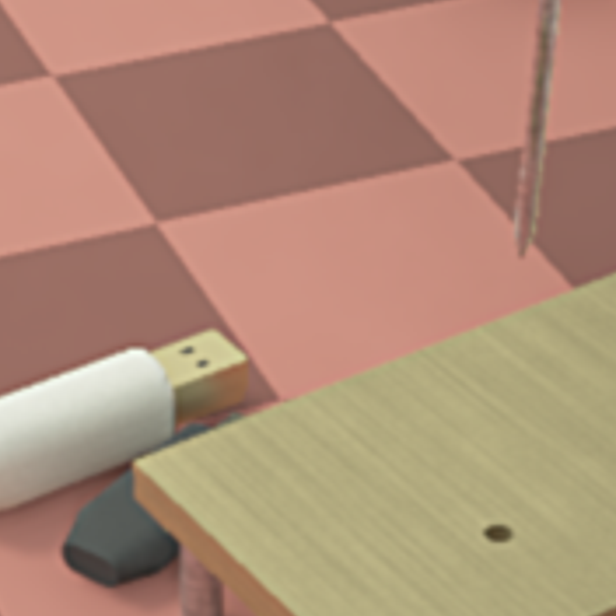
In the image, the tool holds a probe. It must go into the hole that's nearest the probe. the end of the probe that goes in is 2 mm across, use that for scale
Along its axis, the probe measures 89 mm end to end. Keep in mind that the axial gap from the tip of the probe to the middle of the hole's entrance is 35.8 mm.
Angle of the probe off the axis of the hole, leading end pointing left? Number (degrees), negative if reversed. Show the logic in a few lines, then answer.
Leading end at [521, 259]
20 mm back along its center line: [542, 68]
If it were straight, that would be at [539, 70]
The difference has a component of 3.3 px right
At about 10.94 px/mm, that's 3.3 / 10.94 = 0.3 mm
Its back end leans asin(0.3 / 20) = 1° that way, so its leading end points left
Answer: 1
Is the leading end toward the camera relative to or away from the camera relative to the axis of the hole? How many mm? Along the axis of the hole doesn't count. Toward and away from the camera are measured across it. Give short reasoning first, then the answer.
Leading end at [521, 259], hole at [498, 533]
Gap along the axis ≈ 35.8 mm
Pushed straight in, it lands at [493, 547]
Its miss has a component of 13.9 px toward the camera
Scale that way ≈ 5.72 px/mm
Offset = 13.9 / 5.72 = 2.4 mm
Answer: Toward, 2.4 mm
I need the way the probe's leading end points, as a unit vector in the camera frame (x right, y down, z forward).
[0.00, 0.74, 0.67]
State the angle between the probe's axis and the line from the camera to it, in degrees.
60°
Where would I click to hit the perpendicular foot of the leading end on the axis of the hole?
[526, 246]
